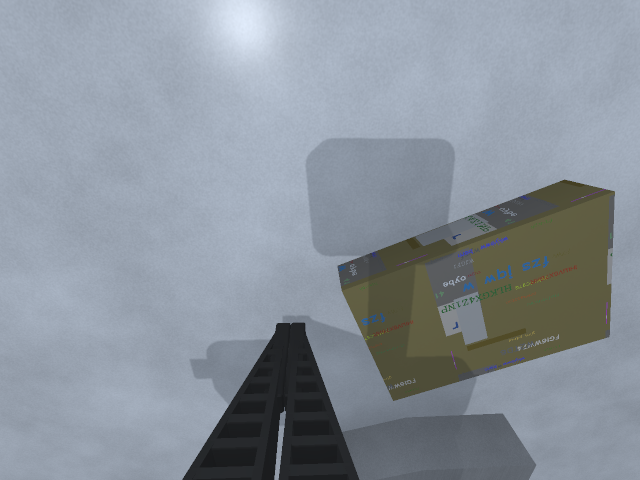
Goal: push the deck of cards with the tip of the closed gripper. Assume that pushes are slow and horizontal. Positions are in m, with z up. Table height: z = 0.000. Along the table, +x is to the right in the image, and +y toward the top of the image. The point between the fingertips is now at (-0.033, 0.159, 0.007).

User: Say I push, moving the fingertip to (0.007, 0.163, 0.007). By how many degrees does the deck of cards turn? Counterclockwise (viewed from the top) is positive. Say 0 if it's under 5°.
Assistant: 0

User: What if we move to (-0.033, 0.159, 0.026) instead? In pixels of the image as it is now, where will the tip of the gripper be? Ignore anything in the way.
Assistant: (287, 366)

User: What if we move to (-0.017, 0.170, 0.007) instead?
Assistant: (330, 308)

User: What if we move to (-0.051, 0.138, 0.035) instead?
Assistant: (238, 431)

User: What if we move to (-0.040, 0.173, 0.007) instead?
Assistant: (272, 302)
